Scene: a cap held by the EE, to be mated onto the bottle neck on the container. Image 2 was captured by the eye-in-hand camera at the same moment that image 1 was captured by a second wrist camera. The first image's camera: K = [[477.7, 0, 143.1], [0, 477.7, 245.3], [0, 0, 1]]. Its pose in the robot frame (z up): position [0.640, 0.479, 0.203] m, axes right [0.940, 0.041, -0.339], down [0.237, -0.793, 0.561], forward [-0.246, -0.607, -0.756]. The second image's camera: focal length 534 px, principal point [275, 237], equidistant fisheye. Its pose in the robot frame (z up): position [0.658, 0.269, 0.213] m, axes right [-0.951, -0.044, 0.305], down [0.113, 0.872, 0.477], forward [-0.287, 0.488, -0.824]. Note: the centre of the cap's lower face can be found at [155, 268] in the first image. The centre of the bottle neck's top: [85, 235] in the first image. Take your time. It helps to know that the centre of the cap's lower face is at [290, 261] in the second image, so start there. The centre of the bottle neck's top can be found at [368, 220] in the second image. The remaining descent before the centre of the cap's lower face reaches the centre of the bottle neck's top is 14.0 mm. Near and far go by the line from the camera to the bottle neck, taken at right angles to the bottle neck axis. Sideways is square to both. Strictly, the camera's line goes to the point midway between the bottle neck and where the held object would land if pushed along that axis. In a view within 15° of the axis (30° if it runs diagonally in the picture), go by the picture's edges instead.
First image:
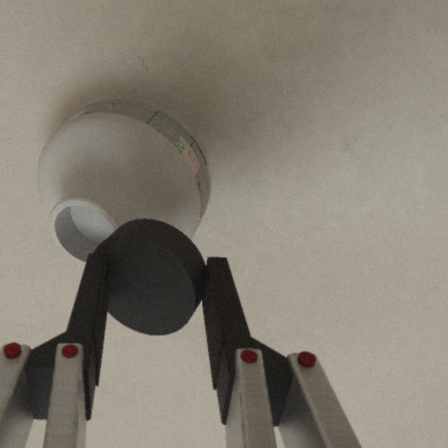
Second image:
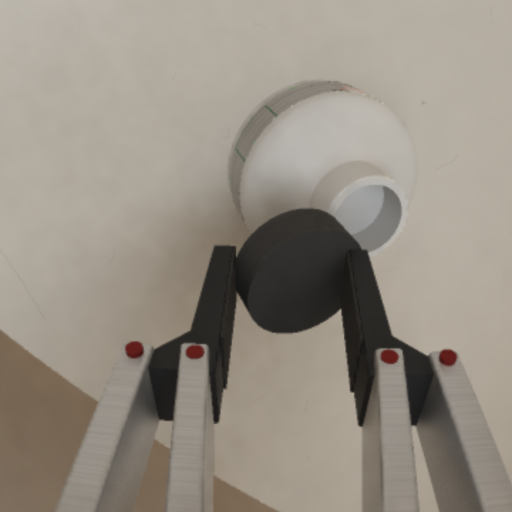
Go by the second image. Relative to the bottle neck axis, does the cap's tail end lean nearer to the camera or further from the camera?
further
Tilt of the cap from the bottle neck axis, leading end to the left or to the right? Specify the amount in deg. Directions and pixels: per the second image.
left, 1°
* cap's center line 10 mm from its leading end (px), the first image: [143, 282]
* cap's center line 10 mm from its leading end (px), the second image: [303, 279]
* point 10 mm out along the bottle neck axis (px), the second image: [380, 232]
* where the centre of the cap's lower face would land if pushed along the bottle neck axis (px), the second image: [277, 240]
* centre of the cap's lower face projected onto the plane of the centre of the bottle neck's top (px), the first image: [166, 247]
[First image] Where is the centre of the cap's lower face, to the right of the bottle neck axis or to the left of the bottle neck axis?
right
